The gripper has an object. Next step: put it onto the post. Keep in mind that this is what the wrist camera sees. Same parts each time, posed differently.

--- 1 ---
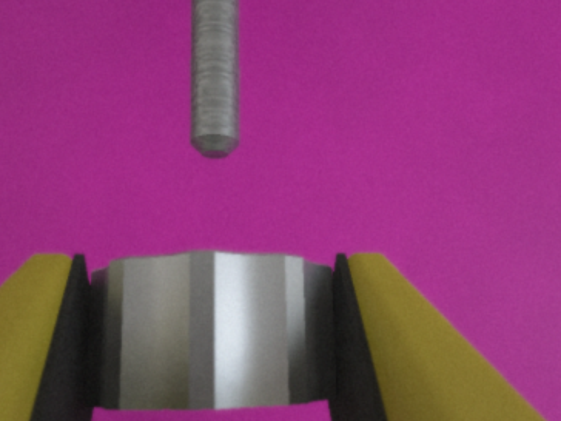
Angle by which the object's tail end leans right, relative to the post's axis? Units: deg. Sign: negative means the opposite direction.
0
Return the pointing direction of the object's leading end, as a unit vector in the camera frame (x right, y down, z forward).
[-0.03, -0.98, 0.22]

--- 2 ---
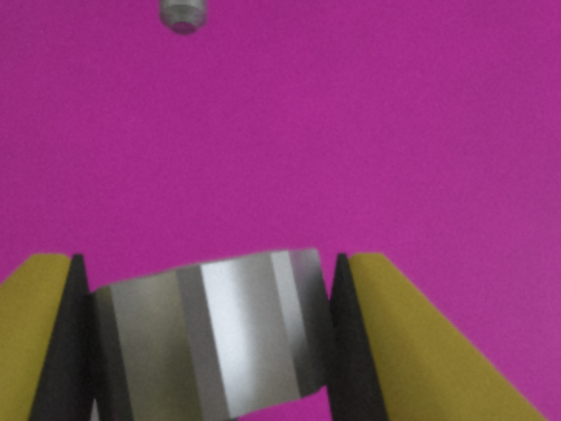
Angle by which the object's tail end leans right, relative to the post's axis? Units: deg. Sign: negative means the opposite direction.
10
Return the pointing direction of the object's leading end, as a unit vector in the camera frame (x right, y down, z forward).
[-0.21, -0.97, 0.11]

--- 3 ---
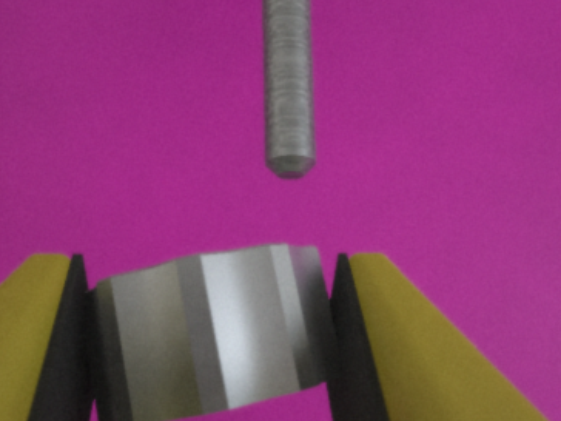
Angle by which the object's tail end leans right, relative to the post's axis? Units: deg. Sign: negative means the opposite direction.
11
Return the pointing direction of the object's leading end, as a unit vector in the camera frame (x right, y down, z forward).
[-0.21, -0.96, 0.17]

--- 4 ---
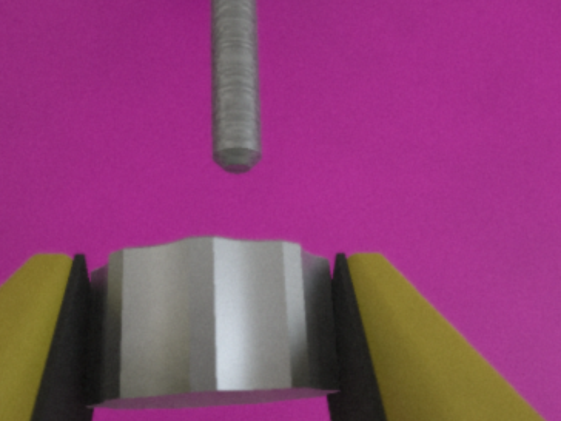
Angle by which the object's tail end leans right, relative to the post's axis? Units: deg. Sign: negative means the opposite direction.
1
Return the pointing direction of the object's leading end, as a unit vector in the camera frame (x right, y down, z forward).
[-0.06, -0.95, 0.32]

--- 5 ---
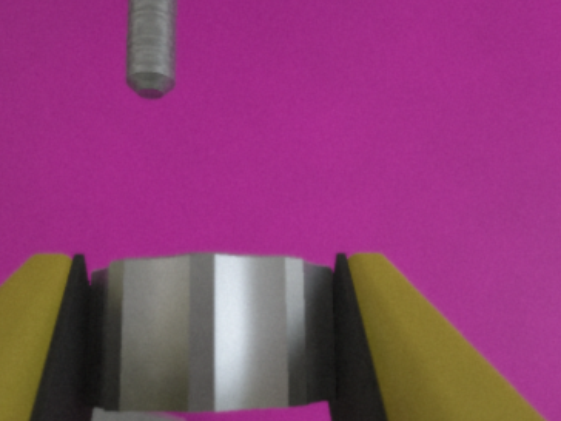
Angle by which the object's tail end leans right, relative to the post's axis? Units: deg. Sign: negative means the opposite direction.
0
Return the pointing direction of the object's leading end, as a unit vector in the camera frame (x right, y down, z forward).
[-0.02, -0.98, 0.20]
